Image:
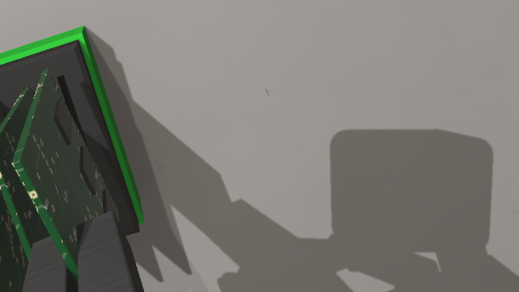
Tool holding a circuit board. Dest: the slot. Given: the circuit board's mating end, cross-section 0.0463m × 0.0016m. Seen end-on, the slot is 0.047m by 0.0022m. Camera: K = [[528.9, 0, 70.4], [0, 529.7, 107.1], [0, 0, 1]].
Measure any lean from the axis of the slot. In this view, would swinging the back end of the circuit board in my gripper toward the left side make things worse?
No

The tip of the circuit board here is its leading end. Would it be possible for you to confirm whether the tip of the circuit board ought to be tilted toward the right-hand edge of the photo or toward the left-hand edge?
It ought to be tilted toward the right-hand edge.

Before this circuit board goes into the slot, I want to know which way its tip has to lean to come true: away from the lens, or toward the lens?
Away from the lens

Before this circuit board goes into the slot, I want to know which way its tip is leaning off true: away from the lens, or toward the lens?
Toward the lens

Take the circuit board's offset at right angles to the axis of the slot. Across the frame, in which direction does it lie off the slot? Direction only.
left

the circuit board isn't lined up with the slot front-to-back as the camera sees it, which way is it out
forward, toward the camera

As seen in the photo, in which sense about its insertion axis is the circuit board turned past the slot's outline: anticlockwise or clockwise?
anticlockwise

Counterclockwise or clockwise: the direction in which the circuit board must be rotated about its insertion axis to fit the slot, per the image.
clockwise
